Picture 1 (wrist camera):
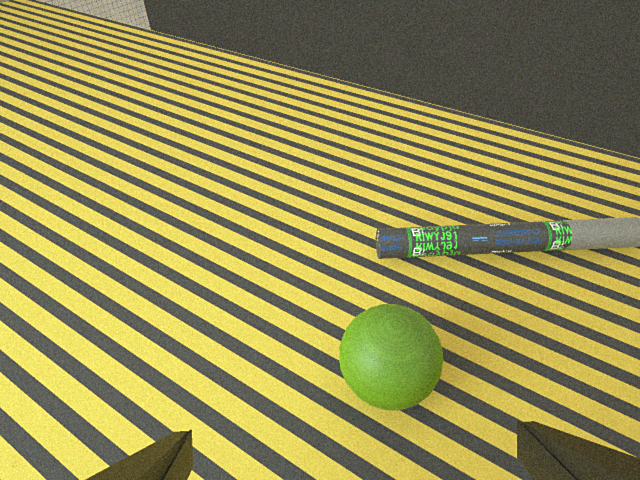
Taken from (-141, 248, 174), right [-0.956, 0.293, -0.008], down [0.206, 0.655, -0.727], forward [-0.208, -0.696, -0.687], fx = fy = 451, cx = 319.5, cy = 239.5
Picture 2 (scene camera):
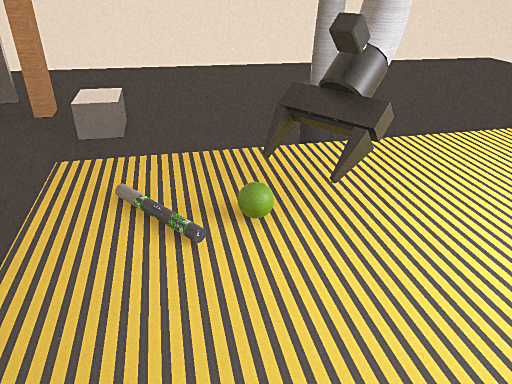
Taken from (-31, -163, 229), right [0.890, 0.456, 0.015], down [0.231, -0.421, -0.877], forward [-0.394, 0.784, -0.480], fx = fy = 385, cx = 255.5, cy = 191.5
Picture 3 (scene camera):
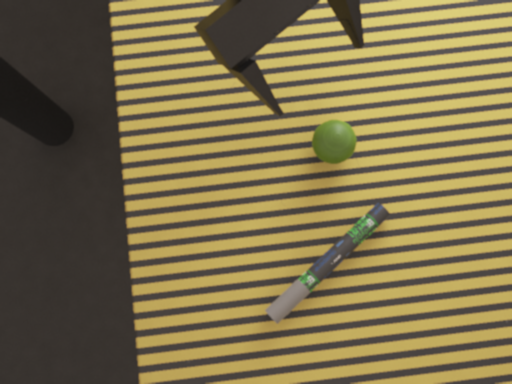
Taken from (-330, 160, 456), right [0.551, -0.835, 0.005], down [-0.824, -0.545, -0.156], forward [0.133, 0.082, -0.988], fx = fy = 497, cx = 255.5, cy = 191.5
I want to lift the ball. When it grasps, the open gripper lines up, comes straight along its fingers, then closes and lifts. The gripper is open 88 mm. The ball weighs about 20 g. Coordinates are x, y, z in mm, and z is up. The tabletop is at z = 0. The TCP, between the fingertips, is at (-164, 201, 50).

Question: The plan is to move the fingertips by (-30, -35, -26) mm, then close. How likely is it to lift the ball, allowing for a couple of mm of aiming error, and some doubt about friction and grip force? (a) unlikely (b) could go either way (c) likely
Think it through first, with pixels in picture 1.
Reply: Open fingertips: (277, 362) and (509, 356)
Their height above the table: 24 mm
Way in: clear.
The fingers overlap it by 14 mm from their tips.
Width at the pads: 37 mm
Once gripped, the pads press on it about 20° from head-on.
Weight: about 20 g
Center of mass: (390, 355)
The pads can hold that.
Answer: c
